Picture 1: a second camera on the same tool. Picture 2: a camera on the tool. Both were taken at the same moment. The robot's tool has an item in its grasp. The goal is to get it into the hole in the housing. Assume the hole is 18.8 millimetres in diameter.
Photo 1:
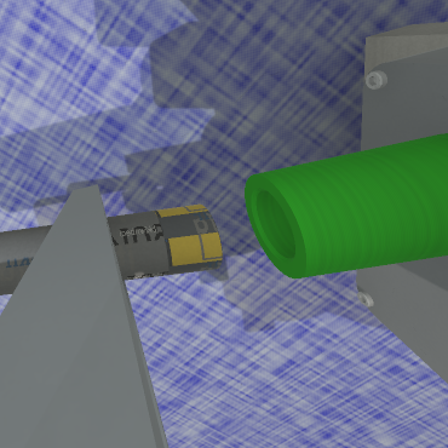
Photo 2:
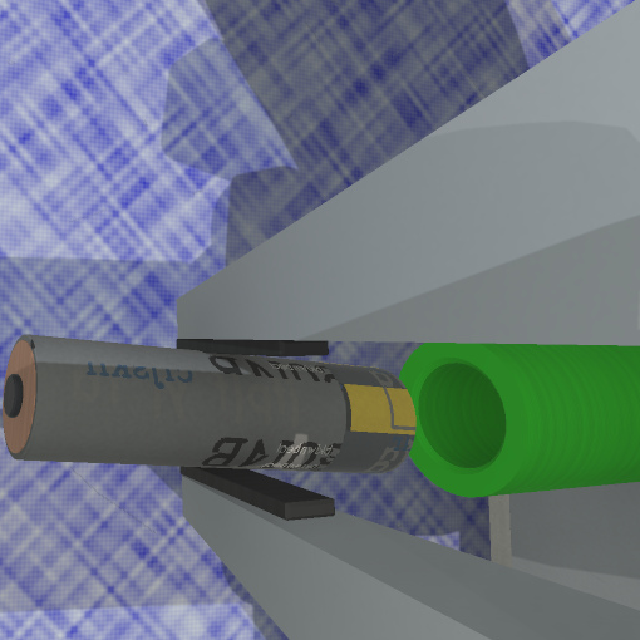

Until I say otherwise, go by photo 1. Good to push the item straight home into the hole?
Not yet. Tilt the item's rear end 3° toward the bottom of the picture and 6° away from the viewer, pivoting on its leading end. Then push it straight in.
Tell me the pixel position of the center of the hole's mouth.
(270, 224)
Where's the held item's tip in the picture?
(208, 235)
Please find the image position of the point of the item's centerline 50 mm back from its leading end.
(39, 257)
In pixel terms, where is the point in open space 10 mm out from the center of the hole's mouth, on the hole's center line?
(232, 231)
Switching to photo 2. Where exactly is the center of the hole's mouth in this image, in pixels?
(454, 415)
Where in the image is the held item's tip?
(374, 420)
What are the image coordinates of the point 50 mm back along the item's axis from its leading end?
(111, 402)
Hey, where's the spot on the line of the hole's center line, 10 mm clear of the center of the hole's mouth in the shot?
(407, 418)
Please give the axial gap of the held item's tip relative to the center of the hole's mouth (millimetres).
17 mm
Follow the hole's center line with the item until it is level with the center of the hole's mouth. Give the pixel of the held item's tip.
(453, 415)
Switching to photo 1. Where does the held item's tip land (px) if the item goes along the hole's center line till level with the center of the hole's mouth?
(270, 223)
